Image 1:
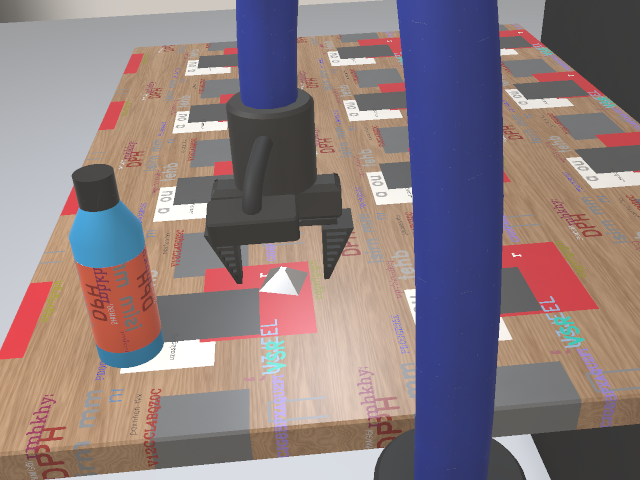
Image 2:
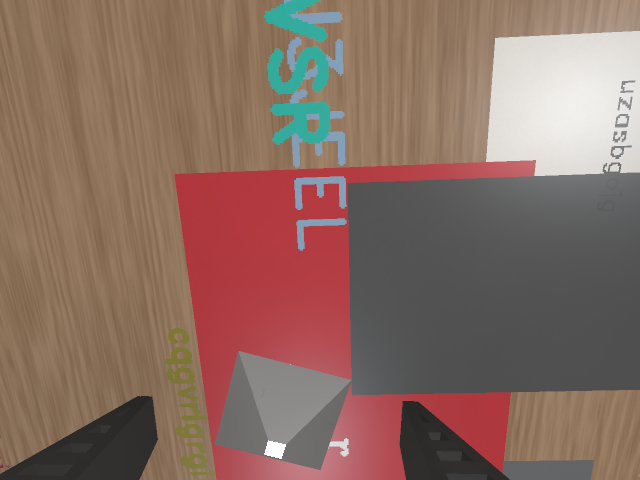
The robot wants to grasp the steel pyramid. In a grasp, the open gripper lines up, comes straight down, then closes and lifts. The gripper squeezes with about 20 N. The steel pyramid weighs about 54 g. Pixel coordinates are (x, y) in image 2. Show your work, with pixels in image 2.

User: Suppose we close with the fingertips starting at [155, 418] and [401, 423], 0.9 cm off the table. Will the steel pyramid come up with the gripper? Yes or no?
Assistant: Way in: clear.
The fingers overlap it by 0.6 cm from their tips.
They meet a corner or a slope.
That's too steep for friction to hold.
Answer: No
